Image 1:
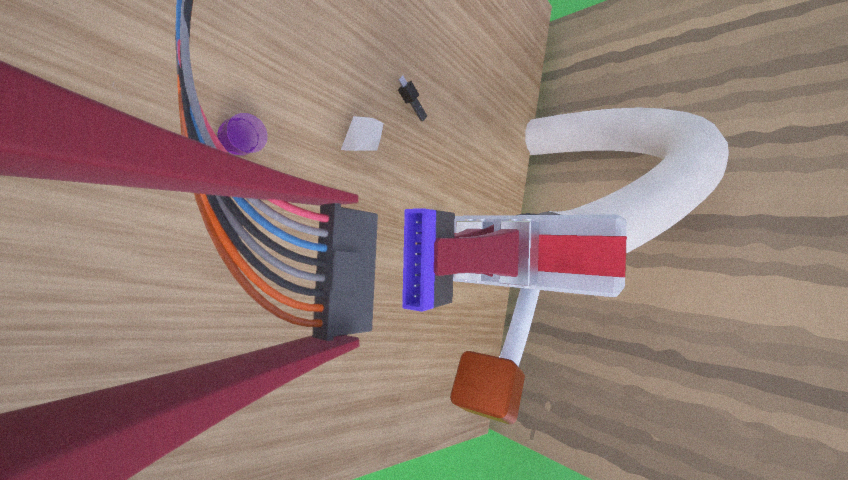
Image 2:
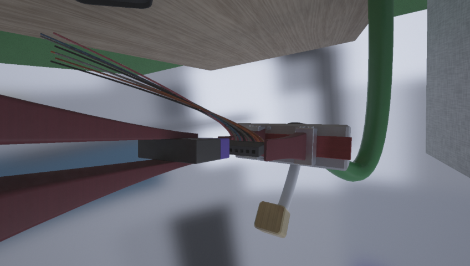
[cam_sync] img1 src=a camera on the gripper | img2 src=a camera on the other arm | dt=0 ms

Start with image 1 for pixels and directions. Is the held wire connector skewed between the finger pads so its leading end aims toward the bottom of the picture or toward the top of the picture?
Down
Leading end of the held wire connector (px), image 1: (368, 271)
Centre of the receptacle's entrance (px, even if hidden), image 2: (199, 146)
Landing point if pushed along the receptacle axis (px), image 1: (422, 265)
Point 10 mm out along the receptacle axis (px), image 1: (398, 260)
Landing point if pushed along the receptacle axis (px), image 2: (202, 154)
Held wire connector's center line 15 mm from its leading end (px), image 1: (328, 270)
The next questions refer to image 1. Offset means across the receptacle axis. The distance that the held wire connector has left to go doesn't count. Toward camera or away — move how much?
3.8 mm away from the camera.
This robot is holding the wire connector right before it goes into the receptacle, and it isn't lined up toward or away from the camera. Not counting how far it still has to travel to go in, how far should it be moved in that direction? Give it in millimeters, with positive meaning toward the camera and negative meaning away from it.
-3.8 mm
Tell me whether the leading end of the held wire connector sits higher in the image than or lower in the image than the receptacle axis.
Lower
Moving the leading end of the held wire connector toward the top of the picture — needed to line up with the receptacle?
Yes
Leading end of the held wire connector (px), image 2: (233, 150)
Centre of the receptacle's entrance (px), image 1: (413, 259)
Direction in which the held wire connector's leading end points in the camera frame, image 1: [0.65, 0.08, 0.76]
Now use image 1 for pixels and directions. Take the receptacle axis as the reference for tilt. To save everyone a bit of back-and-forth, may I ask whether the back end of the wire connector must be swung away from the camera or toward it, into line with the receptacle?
Toward
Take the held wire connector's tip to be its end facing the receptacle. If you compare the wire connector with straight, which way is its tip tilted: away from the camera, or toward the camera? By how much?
Toward the camera, 7 degrees
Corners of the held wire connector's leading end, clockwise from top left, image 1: (364, 214), (378, 213), (372, 331), (358, 328)
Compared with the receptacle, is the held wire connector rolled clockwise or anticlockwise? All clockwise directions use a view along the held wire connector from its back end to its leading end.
Anticlockwise
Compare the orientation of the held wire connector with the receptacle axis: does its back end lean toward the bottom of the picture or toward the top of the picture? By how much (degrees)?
Up, 5°
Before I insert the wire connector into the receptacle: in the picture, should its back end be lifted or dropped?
Dropped
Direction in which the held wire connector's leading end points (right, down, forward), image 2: [-0.46, 0.13, -0.88]
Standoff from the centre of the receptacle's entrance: 31.1 mm
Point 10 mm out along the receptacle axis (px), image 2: (211, 145)
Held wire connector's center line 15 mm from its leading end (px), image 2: (242, 146)
